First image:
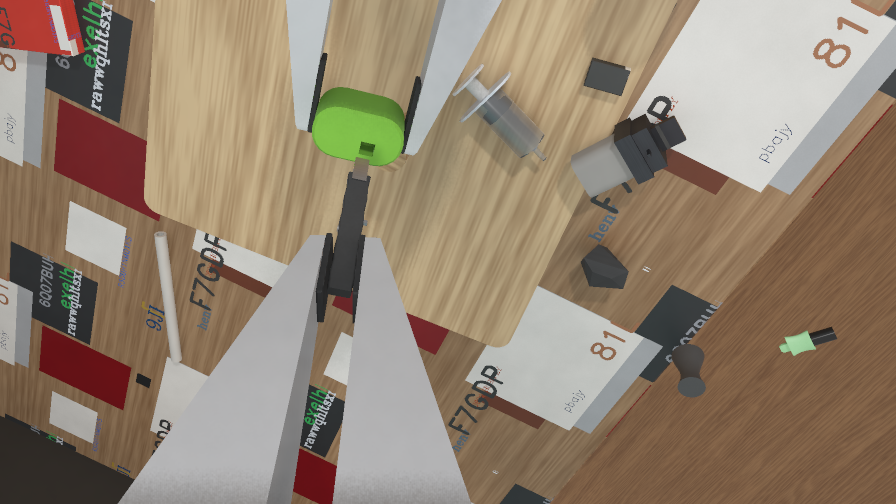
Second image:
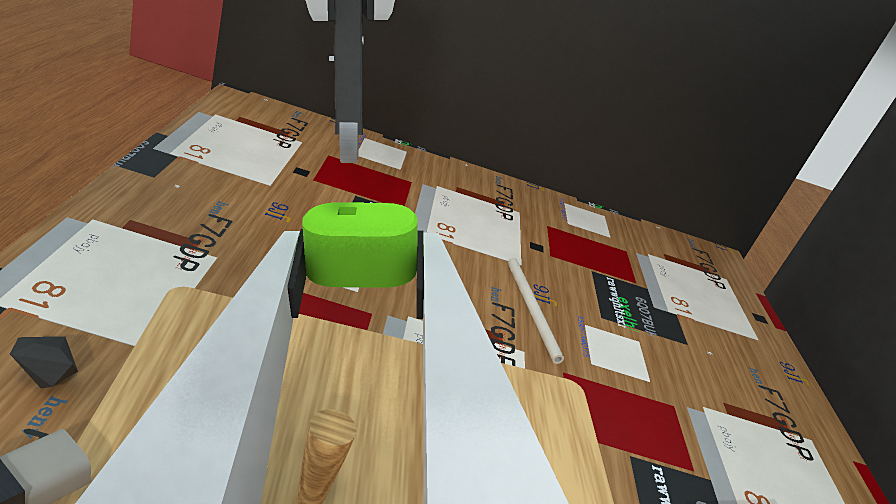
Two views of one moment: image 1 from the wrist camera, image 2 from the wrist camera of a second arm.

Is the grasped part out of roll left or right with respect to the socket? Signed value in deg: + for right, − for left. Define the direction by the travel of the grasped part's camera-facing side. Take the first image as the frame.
-1
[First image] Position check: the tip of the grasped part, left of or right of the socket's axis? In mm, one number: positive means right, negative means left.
-1.1
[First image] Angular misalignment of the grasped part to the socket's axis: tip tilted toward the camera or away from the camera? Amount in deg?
toward, 12 degrees
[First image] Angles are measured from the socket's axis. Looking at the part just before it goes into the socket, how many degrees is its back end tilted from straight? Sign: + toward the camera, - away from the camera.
-12°
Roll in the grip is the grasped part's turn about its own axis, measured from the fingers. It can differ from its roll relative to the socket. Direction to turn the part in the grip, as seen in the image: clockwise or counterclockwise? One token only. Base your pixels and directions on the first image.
counterclockwise
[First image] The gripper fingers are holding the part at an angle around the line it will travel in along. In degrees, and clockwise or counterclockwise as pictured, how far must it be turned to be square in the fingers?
10 degrees, counterclockwise
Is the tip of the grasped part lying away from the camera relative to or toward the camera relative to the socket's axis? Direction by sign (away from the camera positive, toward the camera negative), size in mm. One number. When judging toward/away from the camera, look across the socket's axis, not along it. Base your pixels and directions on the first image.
-3.7
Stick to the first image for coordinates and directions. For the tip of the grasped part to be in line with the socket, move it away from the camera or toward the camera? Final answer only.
away
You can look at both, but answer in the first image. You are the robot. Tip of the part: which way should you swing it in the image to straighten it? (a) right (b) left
b
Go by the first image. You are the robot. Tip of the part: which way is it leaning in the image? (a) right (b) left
a
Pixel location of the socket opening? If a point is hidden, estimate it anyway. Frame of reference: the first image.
(366, 149)
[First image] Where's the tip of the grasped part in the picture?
(361, 162)
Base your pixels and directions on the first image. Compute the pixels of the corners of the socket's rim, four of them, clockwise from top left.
(361, 141), (375, 144), (372, 157), (358, 153)
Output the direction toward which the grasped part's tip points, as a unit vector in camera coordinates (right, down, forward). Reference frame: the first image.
[0.04, -0.75, 0.66]
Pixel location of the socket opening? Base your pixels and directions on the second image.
(347, 211)
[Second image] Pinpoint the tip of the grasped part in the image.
(349, 161)
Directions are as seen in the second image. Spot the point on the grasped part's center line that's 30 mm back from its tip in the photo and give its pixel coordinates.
(348, 34)
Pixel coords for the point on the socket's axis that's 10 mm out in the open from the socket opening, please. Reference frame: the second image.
(345, 175)
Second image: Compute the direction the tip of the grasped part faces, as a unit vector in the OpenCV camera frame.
[-0.03, 0.95, 0.31]
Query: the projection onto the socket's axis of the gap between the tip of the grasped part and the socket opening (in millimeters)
15.4 mm
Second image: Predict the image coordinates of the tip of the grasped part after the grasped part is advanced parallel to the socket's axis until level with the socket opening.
(351, 217)
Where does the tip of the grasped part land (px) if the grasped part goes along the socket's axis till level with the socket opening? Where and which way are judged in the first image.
(364, 138)
